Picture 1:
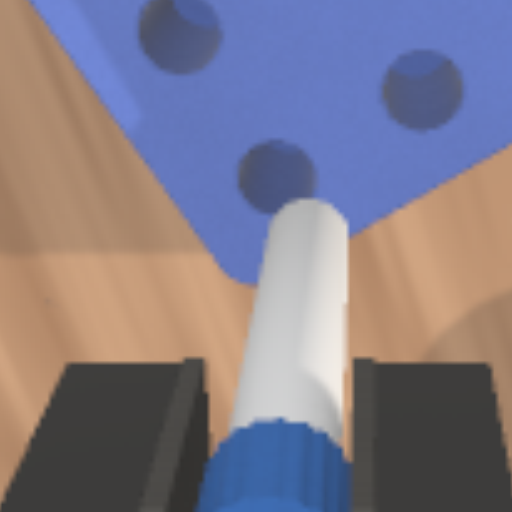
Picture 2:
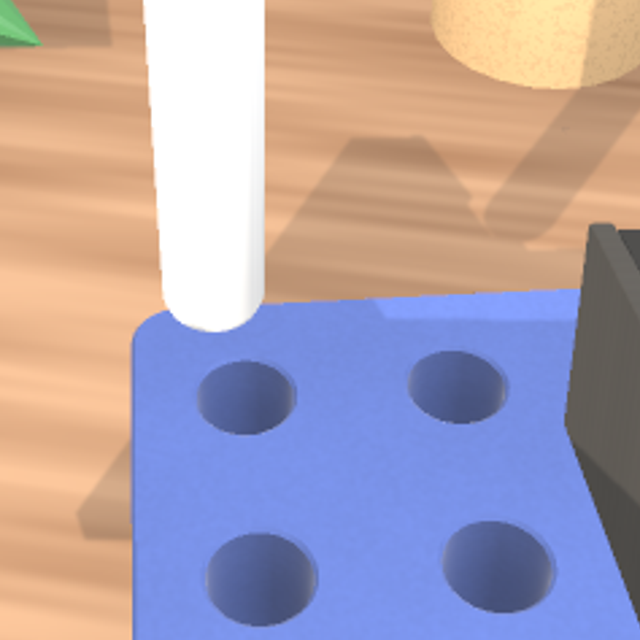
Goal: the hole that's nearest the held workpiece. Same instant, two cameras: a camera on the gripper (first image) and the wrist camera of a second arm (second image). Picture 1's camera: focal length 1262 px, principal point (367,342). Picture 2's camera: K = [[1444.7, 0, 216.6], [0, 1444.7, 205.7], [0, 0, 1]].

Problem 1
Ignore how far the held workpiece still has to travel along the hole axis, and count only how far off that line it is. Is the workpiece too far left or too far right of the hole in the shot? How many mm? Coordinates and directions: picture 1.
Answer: Right, 4 mm
